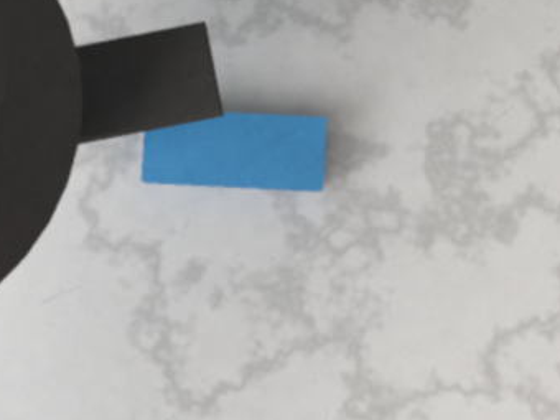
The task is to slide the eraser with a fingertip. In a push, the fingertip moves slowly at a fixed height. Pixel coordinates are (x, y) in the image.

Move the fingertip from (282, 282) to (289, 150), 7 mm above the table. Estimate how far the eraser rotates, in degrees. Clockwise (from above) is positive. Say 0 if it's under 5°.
-29

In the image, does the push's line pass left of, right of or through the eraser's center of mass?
Right of it

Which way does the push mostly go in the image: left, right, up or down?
up
